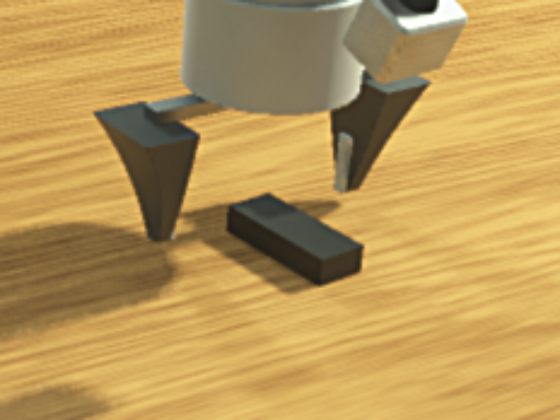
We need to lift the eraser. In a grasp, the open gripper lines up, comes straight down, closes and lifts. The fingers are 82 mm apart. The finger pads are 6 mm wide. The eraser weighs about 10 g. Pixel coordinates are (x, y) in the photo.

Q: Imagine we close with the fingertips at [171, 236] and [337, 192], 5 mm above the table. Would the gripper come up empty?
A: No
